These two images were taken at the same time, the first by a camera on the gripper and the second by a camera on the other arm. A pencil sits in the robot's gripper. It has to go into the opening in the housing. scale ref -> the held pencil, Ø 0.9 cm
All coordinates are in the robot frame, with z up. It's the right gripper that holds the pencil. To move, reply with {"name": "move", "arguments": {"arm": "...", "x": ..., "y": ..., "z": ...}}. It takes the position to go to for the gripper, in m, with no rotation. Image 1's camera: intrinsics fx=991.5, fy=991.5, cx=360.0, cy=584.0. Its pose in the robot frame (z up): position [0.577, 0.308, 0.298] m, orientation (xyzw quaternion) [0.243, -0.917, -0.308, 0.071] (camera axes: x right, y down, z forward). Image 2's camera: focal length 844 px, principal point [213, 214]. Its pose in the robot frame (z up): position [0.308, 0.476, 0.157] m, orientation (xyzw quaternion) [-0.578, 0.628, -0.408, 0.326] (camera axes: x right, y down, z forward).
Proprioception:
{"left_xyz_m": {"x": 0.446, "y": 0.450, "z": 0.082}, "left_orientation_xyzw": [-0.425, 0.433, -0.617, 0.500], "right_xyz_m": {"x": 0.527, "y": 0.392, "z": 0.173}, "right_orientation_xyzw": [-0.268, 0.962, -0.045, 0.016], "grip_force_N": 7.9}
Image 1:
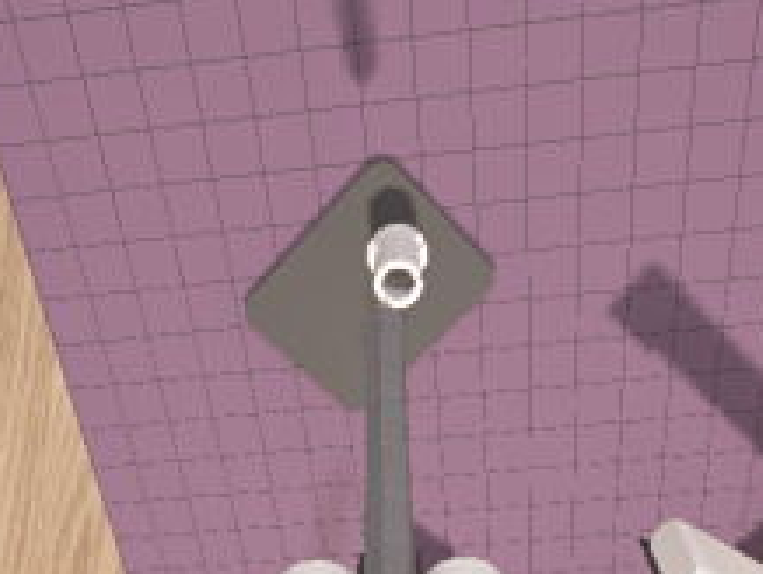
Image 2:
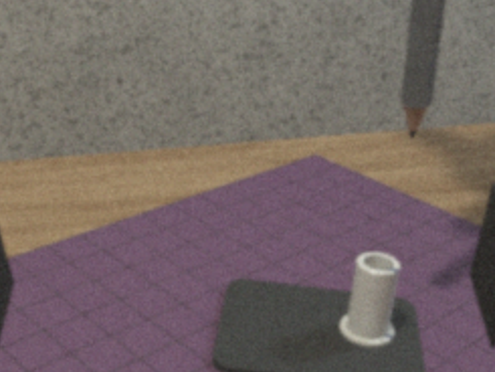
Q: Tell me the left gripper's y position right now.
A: 0.450
